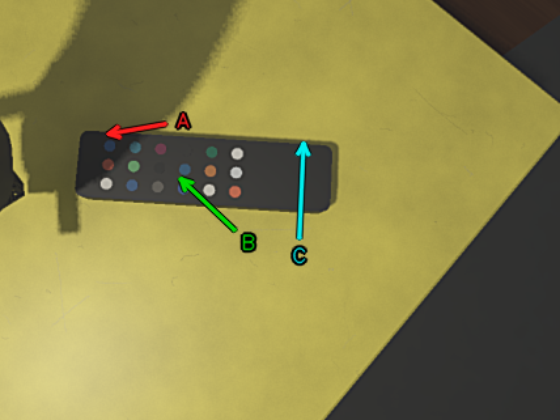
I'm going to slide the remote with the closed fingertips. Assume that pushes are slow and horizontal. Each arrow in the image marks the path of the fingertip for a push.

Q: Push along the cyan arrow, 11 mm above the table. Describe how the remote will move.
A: It slides, and turns counterclockwise by about 25° (seen from above).
